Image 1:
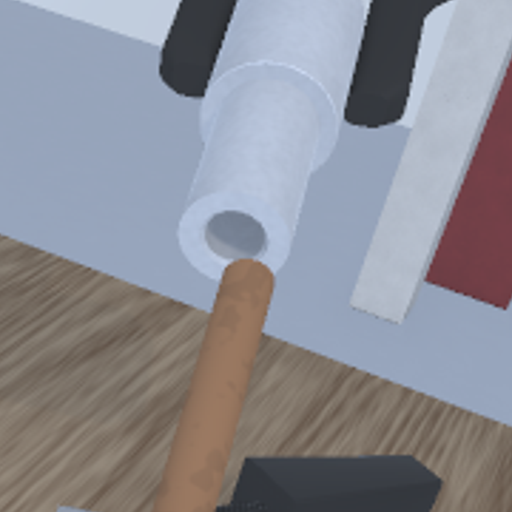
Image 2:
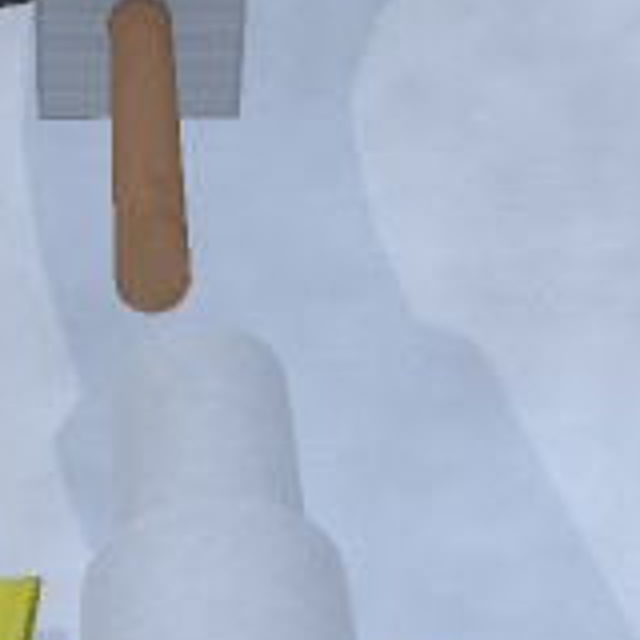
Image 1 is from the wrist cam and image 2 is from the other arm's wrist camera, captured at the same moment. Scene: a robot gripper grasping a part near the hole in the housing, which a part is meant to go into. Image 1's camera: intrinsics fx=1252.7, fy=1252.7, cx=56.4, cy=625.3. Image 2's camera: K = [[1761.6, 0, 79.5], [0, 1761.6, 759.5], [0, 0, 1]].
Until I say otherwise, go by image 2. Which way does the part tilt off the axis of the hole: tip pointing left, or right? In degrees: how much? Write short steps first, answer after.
Tip at (153, 280)
30 mm back along its center line: (140, 19)
If it were straight, that would be at (140, 20)
The difference has a component of 0.0 px right
At about 15.61 px/mm, that's 0.0 / 15.61 = 0.0 mm
Its tail end leans asin(0.0 / 30) = 0° that way
Answer: 0°

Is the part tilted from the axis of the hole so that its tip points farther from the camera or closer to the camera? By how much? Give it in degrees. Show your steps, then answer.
Tip at (153, 280)
30 mm back along its center line: (140, 19)
If it were straight, that would be at (140, 20)
The difference has a component of 0.3 px closer to the camera
At about 15.28 px/mm, that's 0.3 / 15.28 = 0.0 mm
Its tail end leans asin(0.0 / 30) = 0° that way
Answer: 0°
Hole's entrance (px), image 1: (233, 239)
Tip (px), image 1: (248, 280)
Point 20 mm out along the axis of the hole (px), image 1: (180, 418)
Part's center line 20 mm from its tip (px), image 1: (193, 476)
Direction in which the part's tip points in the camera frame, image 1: [0.27, -0.81, 0.52]
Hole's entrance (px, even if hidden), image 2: (199, 397)
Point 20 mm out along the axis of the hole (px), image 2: (183, 192)
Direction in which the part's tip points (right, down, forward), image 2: [0.00, 0.74, -0.67]
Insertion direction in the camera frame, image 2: [0.00, 0.74, -0.67]
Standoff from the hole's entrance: 7.0 mm
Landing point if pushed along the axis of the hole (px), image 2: (156, 358)
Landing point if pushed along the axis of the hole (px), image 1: (265, 221)
